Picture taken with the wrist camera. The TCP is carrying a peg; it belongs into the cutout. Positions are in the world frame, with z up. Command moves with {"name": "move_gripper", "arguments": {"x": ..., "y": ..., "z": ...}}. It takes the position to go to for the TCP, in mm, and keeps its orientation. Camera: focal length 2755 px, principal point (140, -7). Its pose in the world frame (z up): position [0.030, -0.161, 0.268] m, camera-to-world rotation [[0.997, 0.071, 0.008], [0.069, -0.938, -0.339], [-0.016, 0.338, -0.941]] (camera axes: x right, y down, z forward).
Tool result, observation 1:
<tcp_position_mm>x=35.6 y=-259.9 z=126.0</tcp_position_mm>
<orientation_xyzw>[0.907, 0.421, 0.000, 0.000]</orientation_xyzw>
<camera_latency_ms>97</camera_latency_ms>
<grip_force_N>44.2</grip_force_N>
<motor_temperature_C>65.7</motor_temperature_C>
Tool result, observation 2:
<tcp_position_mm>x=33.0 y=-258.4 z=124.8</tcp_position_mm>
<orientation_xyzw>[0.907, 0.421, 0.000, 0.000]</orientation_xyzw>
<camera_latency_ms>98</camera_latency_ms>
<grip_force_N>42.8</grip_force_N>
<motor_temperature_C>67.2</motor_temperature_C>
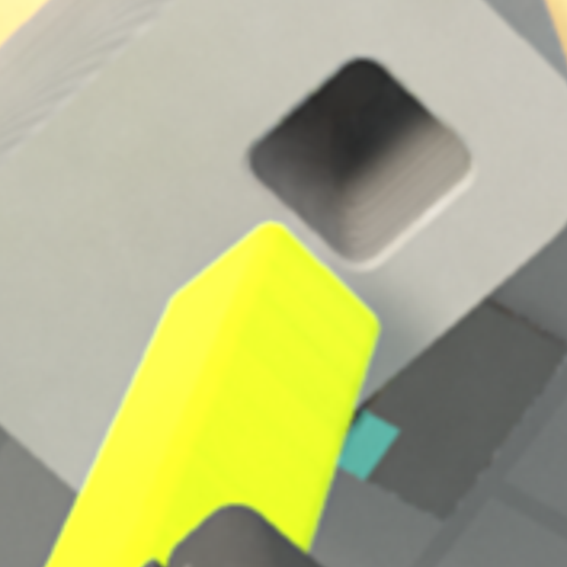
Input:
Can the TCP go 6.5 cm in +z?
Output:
{"name": "move_gripper", "arguments": {"x": 33.0, "y": -258.4, "z": 189.8}}
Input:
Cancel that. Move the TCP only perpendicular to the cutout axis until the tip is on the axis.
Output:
{"name": "move_gripper", "arguments": {"x": 39.6, "y": -250.5, "z": 124.8}}
